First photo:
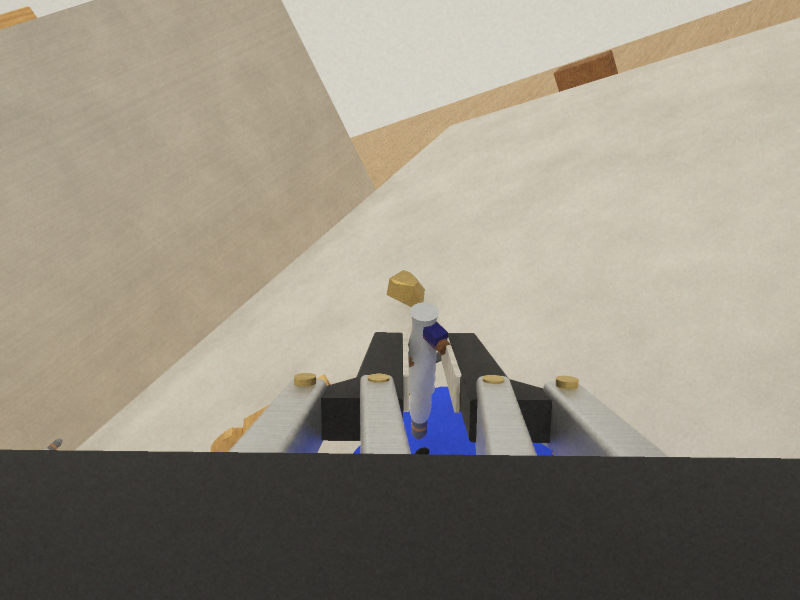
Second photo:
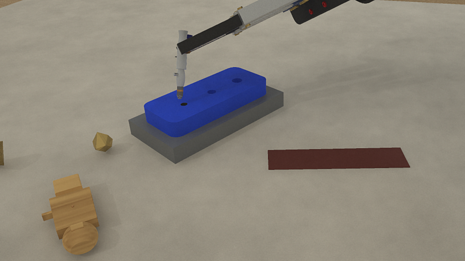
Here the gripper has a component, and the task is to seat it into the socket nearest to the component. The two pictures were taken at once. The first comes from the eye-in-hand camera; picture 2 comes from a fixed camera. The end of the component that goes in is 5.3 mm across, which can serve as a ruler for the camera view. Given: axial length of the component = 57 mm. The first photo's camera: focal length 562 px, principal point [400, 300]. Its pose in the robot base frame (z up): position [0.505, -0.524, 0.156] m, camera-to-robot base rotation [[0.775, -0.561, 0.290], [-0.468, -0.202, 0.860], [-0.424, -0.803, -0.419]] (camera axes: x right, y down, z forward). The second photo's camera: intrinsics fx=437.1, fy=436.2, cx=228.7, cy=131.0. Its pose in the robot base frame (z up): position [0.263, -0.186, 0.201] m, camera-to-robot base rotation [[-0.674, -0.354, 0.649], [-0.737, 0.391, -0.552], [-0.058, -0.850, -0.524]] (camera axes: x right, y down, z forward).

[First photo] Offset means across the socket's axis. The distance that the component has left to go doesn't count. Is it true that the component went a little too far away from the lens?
Yes
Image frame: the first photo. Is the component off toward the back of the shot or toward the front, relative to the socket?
Toward the back
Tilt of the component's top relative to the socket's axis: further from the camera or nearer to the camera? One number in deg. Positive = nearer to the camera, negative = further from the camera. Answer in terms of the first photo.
20
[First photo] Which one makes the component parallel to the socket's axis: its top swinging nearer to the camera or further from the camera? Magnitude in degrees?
20° further
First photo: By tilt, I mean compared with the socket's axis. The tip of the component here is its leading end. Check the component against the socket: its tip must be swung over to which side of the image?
Right
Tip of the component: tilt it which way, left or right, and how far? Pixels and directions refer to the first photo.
20° to the right
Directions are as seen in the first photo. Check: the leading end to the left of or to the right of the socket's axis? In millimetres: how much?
2.1 mm right
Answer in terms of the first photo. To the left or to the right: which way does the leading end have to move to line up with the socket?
Left
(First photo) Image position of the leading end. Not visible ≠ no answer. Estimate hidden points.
[418, 437]
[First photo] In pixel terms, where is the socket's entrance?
[421, 453]
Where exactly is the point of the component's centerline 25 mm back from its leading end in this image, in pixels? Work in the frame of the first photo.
[421, 388]
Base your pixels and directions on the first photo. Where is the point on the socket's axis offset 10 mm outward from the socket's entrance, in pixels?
[409, 433]
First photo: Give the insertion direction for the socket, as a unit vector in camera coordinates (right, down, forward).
[0.42, 0.80, 0.42]
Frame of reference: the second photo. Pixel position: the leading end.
[179, 99]
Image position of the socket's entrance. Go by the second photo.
[183, 104]
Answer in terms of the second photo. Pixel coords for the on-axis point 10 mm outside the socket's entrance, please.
[182, 93]
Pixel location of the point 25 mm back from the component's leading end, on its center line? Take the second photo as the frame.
[181, 69]
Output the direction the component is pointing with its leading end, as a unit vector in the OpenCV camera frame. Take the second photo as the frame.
[-0.06, 0.99, 0.08]
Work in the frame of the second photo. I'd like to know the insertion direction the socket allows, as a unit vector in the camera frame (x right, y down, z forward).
[0.06, 0.85, 0.52]
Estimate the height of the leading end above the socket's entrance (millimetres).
4.8
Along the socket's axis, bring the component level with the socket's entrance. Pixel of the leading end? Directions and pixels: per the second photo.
[180, 104]
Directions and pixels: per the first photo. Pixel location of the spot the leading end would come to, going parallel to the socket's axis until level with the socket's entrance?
[424, 446]
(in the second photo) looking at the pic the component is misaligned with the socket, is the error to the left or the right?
to the left
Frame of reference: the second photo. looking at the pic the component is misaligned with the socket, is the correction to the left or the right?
to the right
